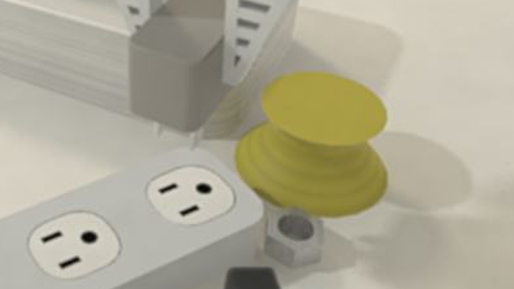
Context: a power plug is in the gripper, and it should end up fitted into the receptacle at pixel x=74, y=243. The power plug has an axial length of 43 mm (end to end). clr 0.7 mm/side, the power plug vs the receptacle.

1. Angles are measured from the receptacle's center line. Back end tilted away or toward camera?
toward

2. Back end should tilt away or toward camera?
away

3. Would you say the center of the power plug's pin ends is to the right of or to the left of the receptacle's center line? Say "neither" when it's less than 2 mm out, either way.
Right

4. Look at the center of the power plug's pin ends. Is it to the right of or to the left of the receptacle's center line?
Right

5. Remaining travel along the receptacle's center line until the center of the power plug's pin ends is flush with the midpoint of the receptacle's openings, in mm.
31.4 mm

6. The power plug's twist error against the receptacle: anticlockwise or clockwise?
The twist error is anticlockwise.

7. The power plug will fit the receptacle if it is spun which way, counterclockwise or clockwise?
clockwise

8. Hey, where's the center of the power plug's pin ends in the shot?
[184, 130]

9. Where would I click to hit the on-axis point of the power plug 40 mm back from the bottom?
[190, 28]

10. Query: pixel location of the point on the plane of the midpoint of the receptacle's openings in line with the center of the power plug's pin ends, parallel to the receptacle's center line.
[178, 197]

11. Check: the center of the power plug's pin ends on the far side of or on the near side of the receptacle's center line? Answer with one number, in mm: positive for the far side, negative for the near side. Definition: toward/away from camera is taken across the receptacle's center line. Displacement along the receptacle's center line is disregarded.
24.6

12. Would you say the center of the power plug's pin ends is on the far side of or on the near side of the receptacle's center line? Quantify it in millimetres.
Far side, 24.6 mm
